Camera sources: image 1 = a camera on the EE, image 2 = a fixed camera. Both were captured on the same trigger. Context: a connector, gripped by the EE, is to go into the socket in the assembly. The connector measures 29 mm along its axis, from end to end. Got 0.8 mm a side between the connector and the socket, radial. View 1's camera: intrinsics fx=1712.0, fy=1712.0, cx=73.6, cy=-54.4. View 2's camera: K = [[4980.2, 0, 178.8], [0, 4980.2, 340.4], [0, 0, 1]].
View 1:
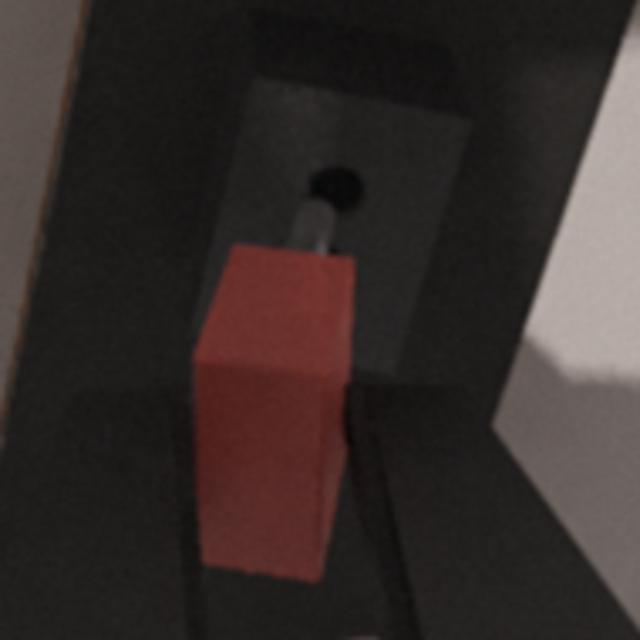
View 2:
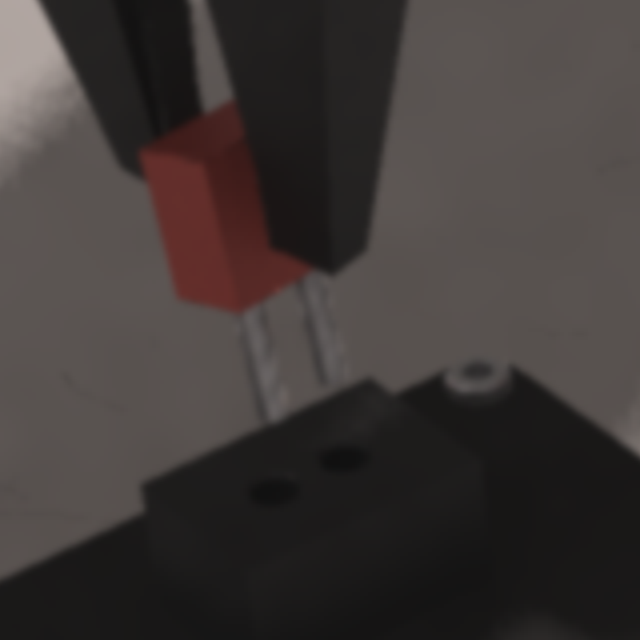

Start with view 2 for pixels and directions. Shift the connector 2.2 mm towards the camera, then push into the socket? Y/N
No. Swing the connector's rear end 5.7° right and 9.9° towards the camera, pivoting on its tip. Turn it 11.7° clockwise, as seen from its rear end. Then make that move, and guide it straight in.
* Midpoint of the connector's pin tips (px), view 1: (315, 258)
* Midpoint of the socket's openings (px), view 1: (325, 231)
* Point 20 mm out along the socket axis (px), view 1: (342, 368)
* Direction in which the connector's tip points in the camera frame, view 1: [0.26, -0.34, 0.90]
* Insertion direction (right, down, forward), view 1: [0.07, -0.38, 0.92]
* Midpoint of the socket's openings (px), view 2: (309, 471)
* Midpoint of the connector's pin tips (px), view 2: (303, 396)
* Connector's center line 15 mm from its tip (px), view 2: (269, 255)
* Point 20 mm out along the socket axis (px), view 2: (286, 298)
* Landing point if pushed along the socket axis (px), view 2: (311, 458)
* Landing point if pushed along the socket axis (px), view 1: (310, 213)
